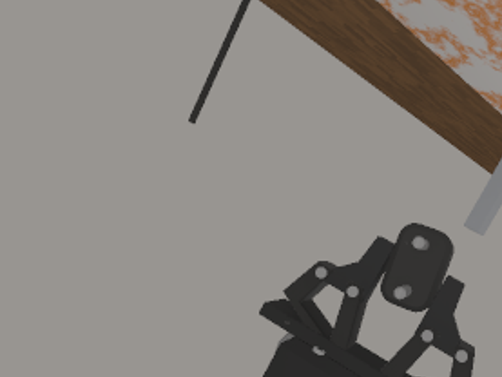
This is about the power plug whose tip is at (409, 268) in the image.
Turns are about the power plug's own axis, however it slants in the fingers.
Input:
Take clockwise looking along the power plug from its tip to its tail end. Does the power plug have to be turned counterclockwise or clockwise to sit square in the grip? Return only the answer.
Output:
clockwise

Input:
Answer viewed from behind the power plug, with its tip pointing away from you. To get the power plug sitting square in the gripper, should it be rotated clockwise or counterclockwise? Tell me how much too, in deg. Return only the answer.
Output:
9.3 deg counterclockwise

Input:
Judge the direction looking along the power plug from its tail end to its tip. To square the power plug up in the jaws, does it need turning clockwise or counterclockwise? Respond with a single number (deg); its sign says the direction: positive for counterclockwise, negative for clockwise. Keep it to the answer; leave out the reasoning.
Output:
9.3

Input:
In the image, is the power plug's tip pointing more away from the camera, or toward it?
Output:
toward
